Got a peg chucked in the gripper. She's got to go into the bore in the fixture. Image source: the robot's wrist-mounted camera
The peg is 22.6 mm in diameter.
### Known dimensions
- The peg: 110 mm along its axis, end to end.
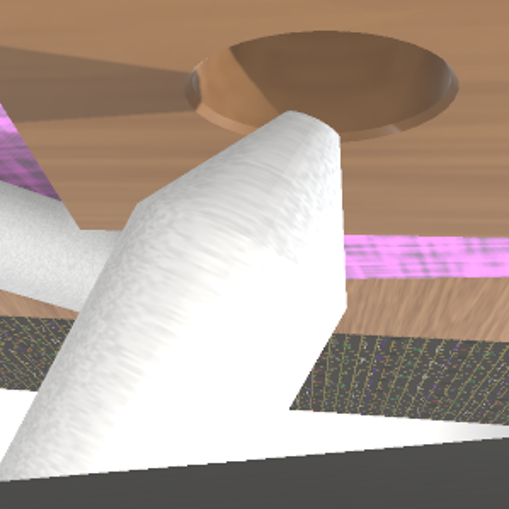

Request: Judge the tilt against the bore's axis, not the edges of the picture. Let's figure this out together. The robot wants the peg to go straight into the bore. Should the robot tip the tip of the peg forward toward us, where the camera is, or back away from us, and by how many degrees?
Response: Back away from us, 6 degrees.
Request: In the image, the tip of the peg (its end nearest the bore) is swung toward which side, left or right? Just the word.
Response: right
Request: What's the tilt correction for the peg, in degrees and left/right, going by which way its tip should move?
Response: 22° left
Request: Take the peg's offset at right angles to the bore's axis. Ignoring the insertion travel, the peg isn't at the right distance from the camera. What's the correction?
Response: Bring it closer to the camera.
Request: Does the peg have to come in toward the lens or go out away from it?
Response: in
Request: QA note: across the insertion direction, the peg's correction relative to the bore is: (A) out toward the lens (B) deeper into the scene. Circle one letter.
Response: A
